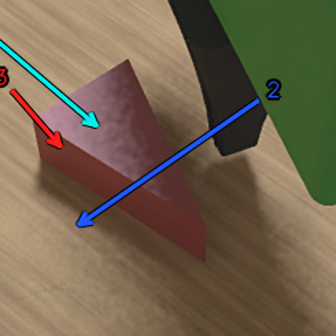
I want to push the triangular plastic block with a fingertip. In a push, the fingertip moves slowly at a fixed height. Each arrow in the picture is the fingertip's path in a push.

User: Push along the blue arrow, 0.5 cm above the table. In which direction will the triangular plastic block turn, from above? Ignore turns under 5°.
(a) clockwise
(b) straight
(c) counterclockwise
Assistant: a
